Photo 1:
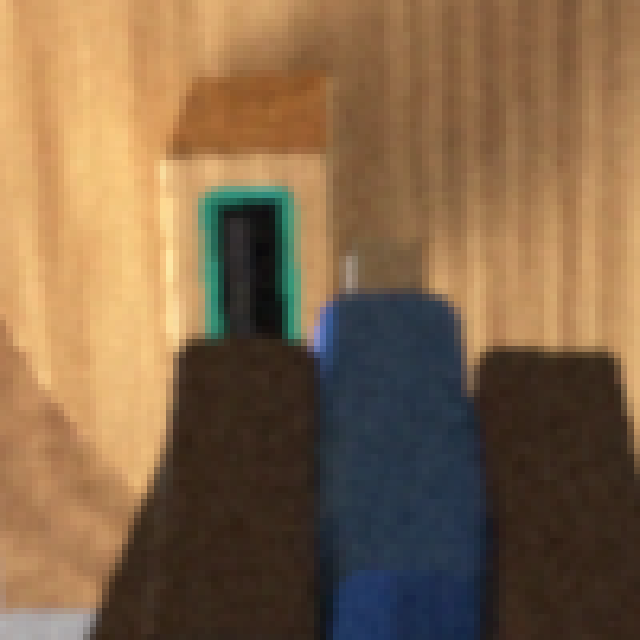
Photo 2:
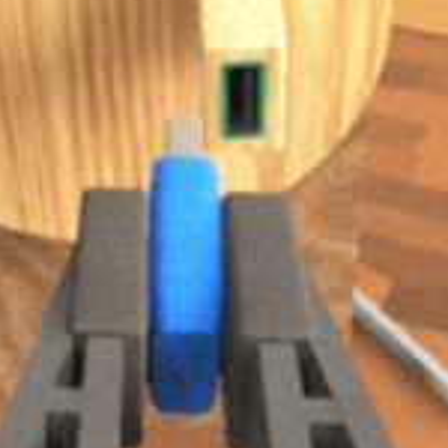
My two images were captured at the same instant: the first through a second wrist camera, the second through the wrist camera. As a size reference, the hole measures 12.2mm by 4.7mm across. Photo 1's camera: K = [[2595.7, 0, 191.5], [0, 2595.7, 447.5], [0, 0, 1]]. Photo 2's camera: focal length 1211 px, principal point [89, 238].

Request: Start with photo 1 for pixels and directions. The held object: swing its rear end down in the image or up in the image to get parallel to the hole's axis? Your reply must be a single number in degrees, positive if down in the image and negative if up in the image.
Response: -8.2
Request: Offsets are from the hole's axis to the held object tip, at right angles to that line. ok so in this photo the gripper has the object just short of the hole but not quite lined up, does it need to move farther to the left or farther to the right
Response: farther to the left
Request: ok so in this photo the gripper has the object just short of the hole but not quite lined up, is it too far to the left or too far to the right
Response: too far to the right
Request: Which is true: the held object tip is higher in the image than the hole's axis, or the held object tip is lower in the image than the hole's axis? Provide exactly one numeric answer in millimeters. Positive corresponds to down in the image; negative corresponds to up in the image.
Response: -0.4
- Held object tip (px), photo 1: [382, 323]
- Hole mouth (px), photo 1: [251, 286]
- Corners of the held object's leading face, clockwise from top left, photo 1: [351, 235], [421, 237], [412, 408], [343, 406]
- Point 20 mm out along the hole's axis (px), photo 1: [241, 363]
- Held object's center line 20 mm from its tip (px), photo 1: [389, 457]
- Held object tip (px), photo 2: [182, 153]
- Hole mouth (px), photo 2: [242, 100]
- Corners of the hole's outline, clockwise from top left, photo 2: [226, 66], [260, 65], [258, 133], [226, 134]
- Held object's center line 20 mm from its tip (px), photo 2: [183, 238]
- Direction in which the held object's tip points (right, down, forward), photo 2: [0.06, -0.58, 0.81]
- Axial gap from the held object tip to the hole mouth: 11.4 mm
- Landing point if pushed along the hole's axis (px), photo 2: [181, 102]
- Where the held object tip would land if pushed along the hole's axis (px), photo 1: [379, 281]
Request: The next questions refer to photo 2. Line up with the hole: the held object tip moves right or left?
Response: Right
